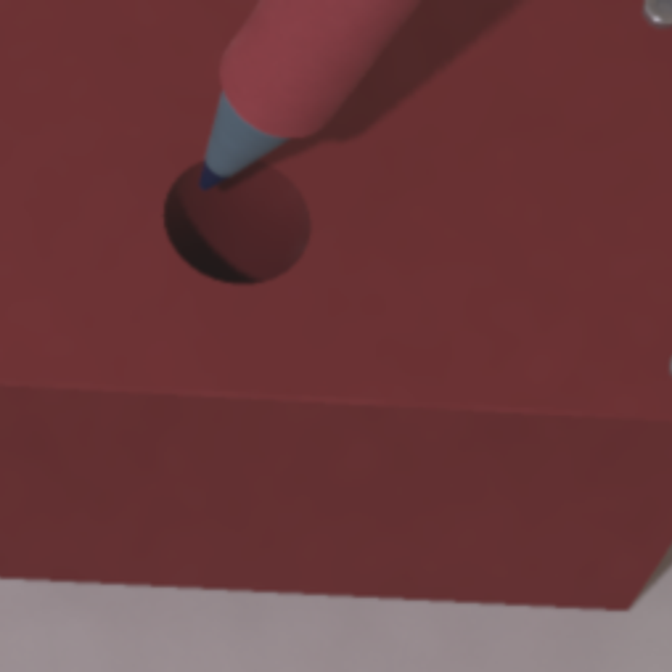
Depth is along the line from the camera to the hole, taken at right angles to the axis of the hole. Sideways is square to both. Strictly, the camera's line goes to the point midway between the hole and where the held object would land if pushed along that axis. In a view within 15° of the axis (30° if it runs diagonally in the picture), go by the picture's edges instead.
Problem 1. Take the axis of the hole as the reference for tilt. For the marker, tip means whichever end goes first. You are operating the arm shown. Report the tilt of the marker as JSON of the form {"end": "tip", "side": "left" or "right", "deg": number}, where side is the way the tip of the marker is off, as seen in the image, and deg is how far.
{"end": "tip", "side": "left", "deg": 10}

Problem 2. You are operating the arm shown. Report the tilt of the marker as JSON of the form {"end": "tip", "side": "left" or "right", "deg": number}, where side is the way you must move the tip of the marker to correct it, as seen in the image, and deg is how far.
{"end": "tip", "side": "right", "deg": 10}

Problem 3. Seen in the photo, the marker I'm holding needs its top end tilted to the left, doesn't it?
Yes

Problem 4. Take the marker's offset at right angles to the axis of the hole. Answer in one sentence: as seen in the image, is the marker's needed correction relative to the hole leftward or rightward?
Its needed correction is rightward.

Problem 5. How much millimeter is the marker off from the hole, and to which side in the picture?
4.0 mm to the left

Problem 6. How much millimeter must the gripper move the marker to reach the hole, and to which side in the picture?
4.0 mm to the right

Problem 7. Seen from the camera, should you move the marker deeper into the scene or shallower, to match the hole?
Shallower

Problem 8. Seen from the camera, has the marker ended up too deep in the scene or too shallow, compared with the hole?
Too deep
